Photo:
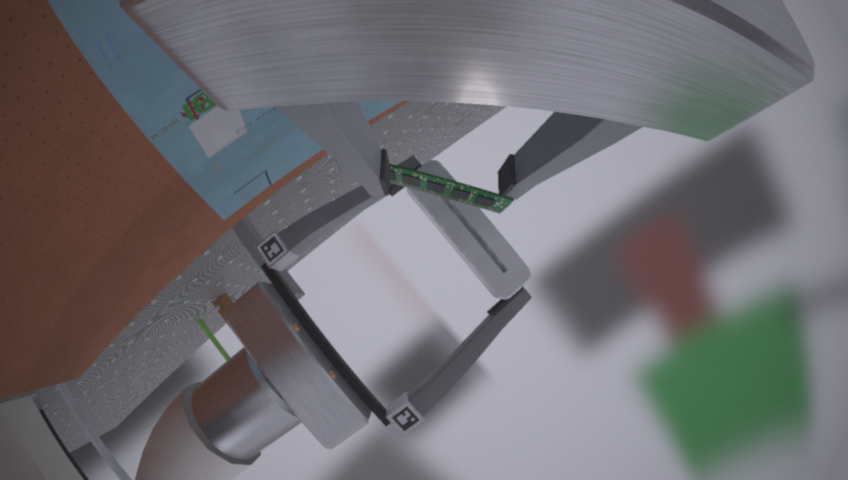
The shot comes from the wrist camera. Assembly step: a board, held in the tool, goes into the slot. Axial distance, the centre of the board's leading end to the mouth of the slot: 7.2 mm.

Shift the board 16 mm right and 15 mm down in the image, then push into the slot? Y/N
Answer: No. Turn the board 35° clockwise, as seen from its rear end. Then make that move, and push it straight in.

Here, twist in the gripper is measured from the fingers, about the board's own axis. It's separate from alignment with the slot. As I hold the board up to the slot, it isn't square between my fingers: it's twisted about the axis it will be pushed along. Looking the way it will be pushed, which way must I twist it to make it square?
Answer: Counterclockwise

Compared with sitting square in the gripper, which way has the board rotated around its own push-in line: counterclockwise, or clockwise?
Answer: It has rotated clockwise, by 15 degrees.
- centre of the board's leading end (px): (438, 194)
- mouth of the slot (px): (464, 222)
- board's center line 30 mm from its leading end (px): (442, 179)
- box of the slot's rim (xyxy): [422, 172, 507, 273]
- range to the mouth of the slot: 21.0 cm
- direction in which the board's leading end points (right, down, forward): [-0.02, 0.14, 0.99]
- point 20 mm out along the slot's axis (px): (469, 215)
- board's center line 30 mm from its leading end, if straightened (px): (442, 179)
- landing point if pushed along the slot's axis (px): (438, 197)
